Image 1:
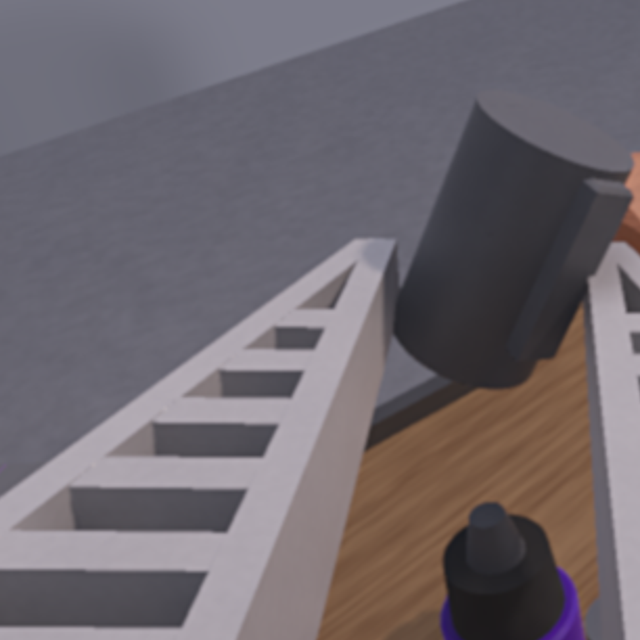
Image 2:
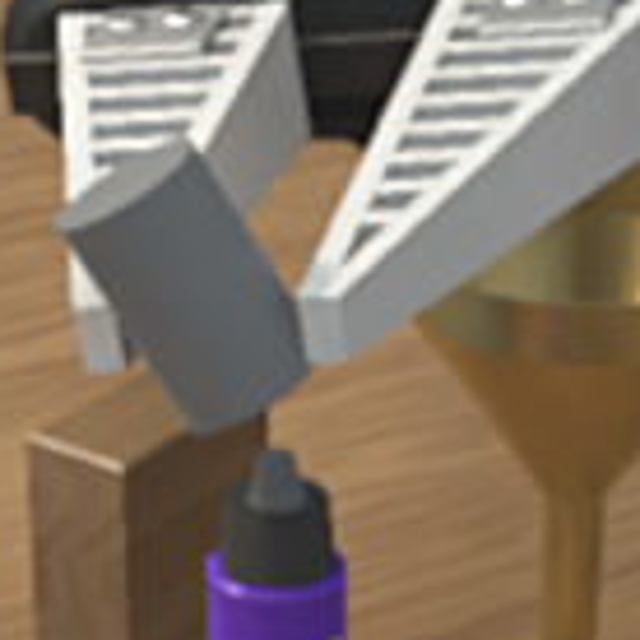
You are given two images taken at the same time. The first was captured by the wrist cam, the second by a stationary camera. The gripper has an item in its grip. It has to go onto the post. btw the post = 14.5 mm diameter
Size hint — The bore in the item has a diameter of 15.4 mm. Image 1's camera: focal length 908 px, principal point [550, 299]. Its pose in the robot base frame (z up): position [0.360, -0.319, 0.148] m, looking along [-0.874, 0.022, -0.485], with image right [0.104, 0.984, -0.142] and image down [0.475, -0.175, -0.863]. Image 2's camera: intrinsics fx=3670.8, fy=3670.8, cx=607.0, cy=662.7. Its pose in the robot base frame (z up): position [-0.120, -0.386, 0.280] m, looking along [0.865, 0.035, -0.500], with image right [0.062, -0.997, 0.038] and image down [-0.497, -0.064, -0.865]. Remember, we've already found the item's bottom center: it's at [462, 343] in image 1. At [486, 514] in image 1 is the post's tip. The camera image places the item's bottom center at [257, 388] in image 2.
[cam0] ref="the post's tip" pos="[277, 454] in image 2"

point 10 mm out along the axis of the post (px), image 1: [471, 447]
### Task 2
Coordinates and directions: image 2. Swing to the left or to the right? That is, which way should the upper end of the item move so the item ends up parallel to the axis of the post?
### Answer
right
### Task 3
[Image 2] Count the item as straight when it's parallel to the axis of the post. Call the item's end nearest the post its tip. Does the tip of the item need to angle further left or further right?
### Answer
Further left
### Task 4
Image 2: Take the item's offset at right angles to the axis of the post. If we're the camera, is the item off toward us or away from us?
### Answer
toward us
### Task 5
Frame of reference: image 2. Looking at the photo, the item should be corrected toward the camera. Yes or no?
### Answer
No
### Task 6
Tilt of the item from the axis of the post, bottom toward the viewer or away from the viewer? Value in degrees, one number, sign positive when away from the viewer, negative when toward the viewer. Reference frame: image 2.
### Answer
-6
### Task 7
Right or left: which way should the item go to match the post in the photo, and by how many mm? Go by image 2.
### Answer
Right, 2.3 mm
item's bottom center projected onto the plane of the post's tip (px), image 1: [485, 443]
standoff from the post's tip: 15.4 mm
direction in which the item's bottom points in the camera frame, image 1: [-0.39, 0.82, 0.41]
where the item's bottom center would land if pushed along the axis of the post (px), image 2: [258, 505]
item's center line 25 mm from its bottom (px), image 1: [543, 160]
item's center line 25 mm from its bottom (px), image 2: [142, 211]
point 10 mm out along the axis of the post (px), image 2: [276, 380]
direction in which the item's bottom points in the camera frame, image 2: [0.49, 0.78, 0.40]
